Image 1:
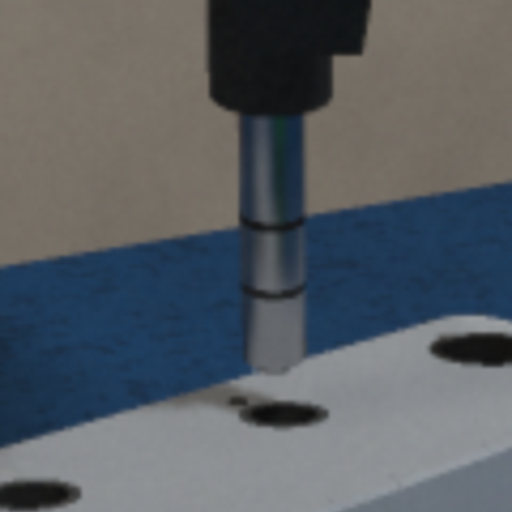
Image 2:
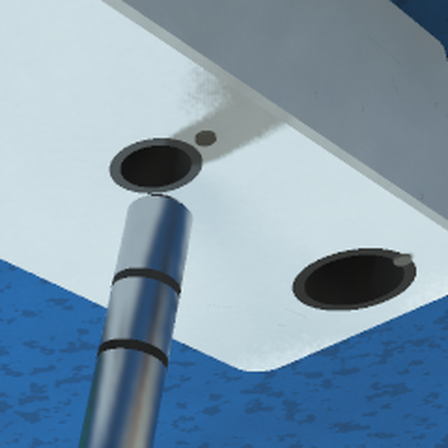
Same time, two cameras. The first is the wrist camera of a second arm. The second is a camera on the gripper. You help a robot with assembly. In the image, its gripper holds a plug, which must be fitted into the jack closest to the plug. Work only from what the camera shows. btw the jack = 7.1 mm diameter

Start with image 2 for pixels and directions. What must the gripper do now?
Swing the plug's tail end 14 degrees to the right, pivoting on its leading end. Shift the plug 1 mm away from the viewer. Then push it straight in.
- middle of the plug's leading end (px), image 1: (274, 363)
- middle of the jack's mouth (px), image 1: (283, 414)
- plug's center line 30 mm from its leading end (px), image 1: (270, 92)
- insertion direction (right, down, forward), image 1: [-0.05, 0.95, 0.31]
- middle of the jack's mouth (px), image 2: (155, 166)
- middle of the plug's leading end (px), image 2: (161, 207)
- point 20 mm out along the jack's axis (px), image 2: (173, 344)
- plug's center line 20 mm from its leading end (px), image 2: (126, 390)
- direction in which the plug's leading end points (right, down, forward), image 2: [0.22, -0.85, 0.49]
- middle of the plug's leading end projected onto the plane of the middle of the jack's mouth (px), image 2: (157, 161)
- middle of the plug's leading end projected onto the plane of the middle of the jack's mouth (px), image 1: (275, 414)
